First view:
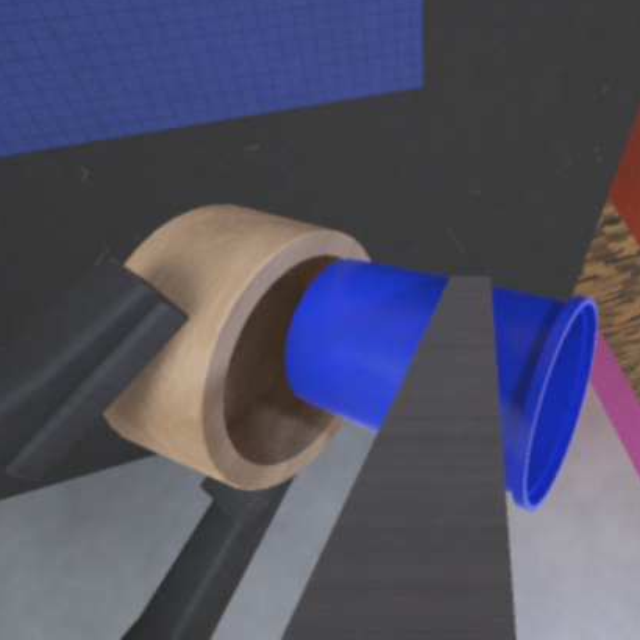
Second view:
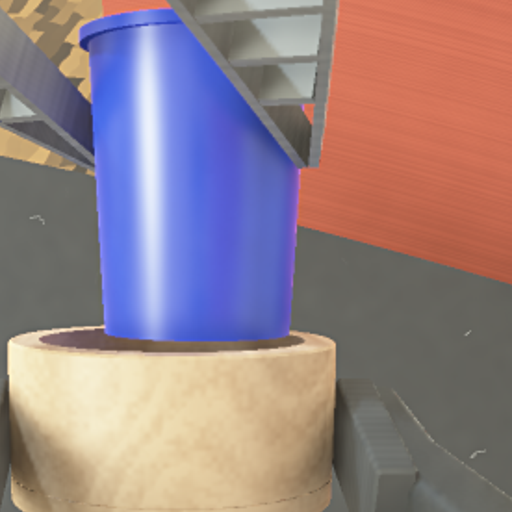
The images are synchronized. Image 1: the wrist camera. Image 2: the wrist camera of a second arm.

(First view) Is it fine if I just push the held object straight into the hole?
Not yet. Shift the held object 7 mm toward the bottom of the picture and 6 mm to the near side. Then guide it straight in.
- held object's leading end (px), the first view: (336, 330)
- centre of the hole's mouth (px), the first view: (306, 359)
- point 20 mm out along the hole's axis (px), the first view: (398, 390)
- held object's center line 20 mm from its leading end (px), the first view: (424, 358)
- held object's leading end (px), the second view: (197, 332)
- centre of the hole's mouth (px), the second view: (172, 337)
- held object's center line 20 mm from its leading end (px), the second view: (197, 205)
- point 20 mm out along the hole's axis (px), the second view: (172, 204)
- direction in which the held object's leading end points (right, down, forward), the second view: [0.00, 0.98, 0.19]
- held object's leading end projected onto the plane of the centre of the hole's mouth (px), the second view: (197, 333)
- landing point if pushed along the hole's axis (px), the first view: (335, 329)
